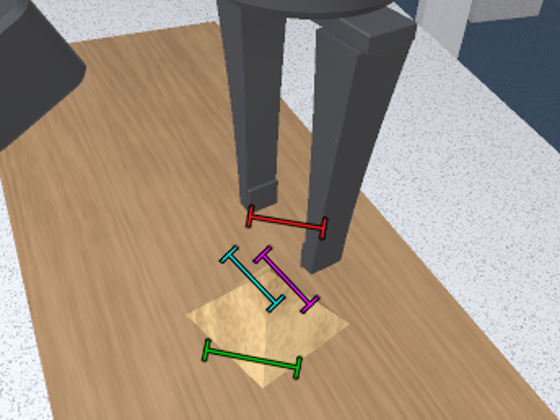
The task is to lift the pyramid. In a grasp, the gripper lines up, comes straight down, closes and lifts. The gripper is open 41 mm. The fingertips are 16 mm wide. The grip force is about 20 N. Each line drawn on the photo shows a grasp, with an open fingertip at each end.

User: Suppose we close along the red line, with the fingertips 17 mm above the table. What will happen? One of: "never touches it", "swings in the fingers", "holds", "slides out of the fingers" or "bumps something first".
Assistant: never touches it
